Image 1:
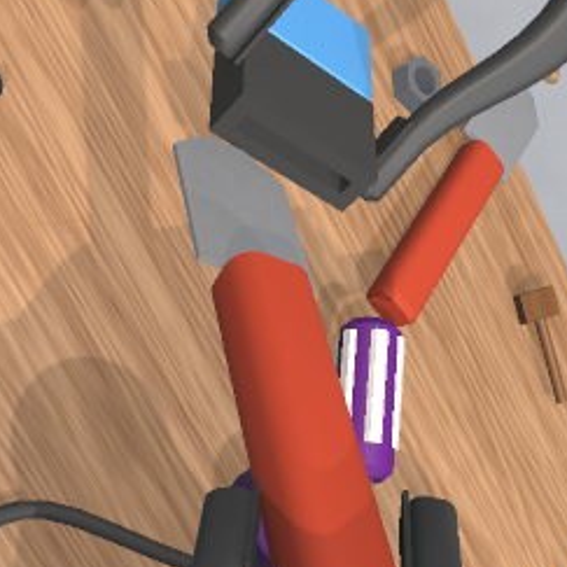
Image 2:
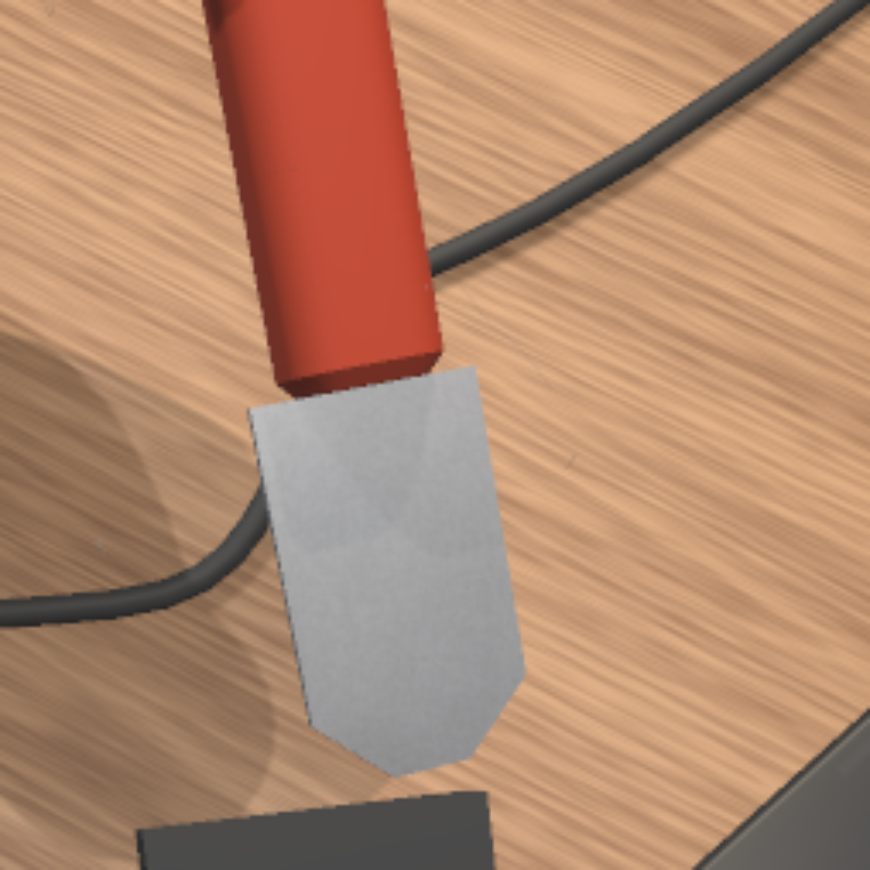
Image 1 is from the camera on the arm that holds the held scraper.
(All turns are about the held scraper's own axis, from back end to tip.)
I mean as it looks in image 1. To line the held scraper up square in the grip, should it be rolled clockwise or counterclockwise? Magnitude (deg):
Counterclockwise, 32°
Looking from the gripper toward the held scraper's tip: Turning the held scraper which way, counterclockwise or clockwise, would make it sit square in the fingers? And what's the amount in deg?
Counterclockwise, 32°
